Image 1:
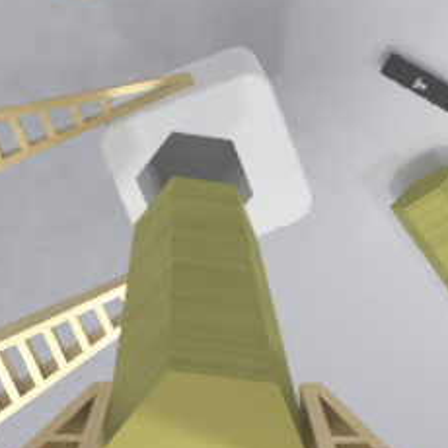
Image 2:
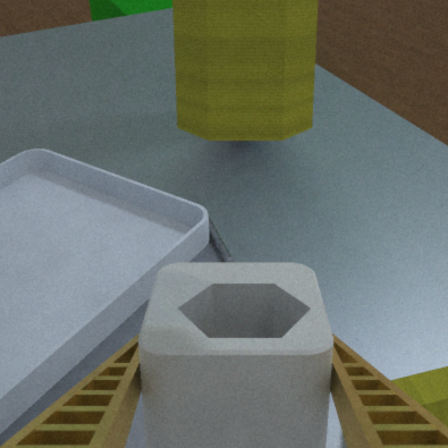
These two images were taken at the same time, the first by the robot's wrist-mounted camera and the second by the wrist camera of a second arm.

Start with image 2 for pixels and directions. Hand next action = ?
It's lined up and straight, so slide it straight in.
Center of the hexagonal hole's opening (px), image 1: (194, 186)
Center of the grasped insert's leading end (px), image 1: (196, 232)
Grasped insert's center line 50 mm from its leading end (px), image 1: (200, 303)
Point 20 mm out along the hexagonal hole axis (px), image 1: (196, 204)
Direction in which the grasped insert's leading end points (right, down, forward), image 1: [-0.04, -0.32, 0.95]
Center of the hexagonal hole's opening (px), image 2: (244, 308)
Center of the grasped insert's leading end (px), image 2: (244, 128)
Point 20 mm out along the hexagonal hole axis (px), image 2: (244, 234)
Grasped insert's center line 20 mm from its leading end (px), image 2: (245, 32)
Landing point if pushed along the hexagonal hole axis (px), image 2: (243, 308)
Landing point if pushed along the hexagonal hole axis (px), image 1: (193, 186)
